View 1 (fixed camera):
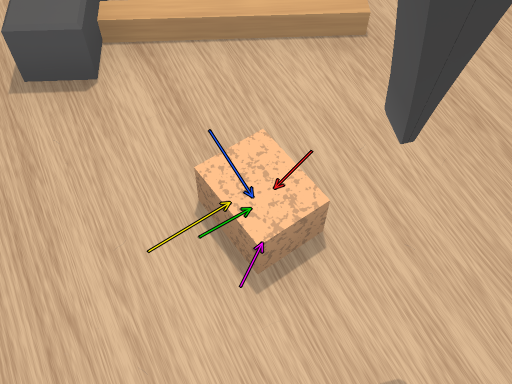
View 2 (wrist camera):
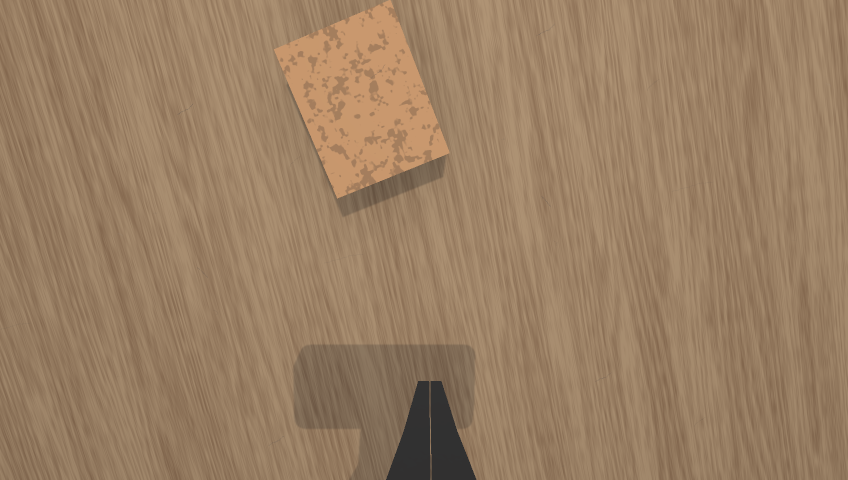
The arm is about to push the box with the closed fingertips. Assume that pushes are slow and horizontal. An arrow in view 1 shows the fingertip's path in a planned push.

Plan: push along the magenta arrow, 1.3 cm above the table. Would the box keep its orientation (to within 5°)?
No.
